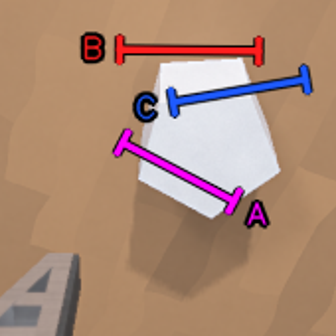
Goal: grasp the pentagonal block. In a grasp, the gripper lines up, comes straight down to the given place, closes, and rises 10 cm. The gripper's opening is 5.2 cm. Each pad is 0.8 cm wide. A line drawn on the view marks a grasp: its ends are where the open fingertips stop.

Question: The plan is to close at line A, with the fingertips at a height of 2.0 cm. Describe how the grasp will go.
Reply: It's held firmly, and lifts cleanly.
